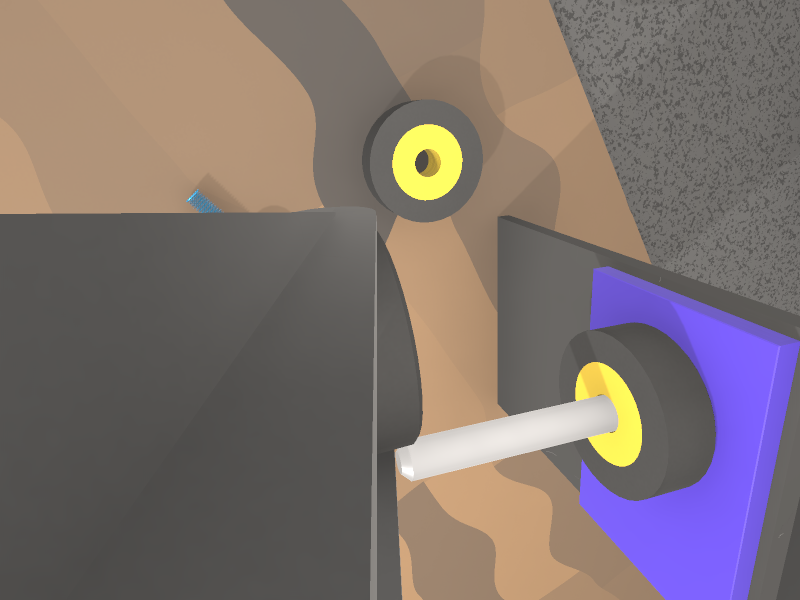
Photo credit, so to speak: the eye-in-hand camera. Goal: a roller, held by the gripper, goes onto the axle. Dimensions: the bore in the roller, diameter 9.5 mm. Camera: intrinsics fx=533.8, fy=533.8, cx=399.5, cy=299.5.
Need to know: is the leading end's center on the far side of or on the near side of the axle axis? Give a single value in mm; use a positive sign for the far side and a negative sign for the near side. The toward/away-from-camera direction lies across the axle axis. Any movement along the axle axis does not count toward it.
-25
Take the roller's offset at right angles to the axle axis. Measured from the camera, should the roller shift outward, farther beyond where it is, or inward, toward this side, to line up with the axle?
Outward
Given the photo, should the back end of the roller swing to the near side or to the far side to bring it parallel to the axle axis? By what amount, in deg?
near side, 2°
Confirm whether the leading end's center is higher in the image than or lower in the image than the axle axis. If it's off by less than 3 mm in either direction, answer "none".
higher
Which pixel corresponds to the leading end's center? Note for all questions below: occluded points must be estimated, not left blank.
(387, 331)
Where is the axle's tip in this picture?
(398, 462)
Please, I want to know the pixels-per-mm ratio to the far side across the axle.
1.0
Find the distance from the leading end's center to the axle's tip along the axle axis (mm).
2 mm
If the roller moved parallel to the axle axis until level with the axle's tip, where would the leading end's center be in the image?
(398, 329)
